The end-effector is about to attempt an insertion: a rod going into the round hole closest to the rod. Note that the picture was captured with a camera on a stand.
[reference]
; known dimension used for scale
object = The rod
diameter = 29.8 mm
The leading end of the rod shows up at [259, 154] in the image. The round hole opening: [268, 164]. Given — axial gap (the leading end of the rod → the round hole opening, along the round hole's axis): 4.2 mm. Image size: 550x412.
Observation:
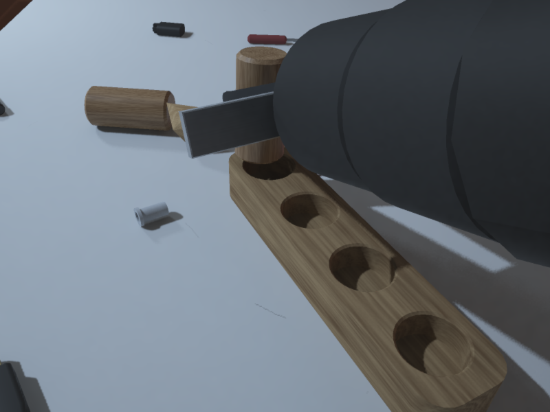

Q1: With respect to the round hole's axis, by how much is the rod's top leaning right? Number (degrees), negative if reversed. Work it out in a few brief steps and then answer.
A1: Tip at [259, 154]
50 mm back along its center line: [262, 74]
If it were straight, that would be at [260, 77]
The difference has a component of 2.3 px right
At about 1.8 px/mm, that's 2.3 / 1.8 = 1.3 mm
Its top leans asin(1.3 / 50) = 1° that way, so its tip points left
So: 1
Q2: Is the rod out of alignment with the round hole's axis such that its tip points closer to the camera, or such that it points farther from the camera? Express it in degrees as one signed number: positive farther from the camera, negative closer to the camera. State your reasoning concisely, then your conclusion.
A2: If it were straight, the rod would be seen about 58° from end-on
It's seen about 63° from end-on
Its top leans 63 - 58 = 5° farther from the camera, so its tip points closer to the camera
So: -5
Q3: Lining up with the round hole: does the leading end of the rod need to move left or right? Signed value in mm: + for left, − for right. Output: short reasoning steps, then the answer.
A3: Tip at [259, 154], round hole at [268, 164]
Gap along the axis ≈ 4.2 mm
Pushed straight in, it lands at [259, 160]
Its miss has a component of 9.9 px left
Scale that way ≈ 1.63 px/mm
Offset = 9.9 / 1.63 = 6.1 mm
So: -6.1
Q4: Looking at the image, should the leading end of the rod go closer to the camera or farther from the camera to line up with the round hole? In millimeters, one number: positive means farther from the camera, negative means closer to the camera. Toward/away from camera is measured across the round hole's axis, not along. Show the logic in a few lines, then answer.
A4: Tip at [259, 154], round hole at [268, 164]
Gap along the axis ≈ 4.2 mm
Pushed straight in, it lands at [259, 160]
Its miss has a component of 4.5 px farther from the camera
Scale that way ≈ 0.89 px/mm
Offset = 4.5 / 0.89 = 5.1 mm
So: -5.1
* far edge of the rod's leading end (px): [259, 145]
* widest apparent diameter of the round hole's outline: 49 px
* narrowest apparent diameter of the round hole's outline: 27 px
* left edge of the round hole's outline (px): [244, 164]
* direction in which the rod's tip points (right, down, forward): [-0.05, 0.84, 0.54]
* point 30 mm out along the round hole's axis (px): [270, 120]
